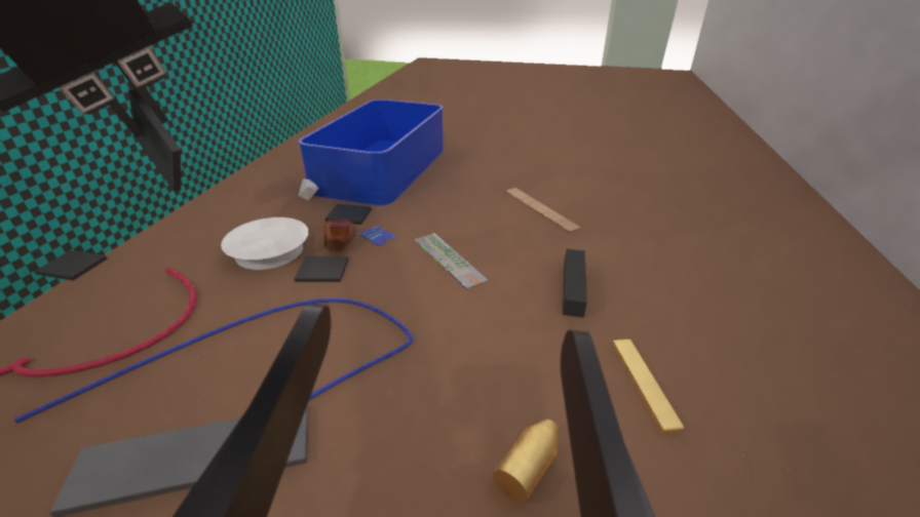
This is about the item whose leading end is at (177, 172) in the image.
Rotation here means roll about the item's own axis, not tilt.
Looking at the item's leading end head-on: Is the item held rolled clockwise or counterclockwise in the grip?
Clockwise

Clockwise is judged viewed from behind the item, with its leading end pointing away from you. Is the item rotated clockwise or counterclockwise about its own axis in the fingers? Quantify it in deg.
Counterclockwise, 19 degrees

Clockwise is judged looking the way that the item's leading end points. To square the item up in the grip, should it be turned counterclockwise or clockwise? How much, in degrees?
Clockwise, 19 degrees
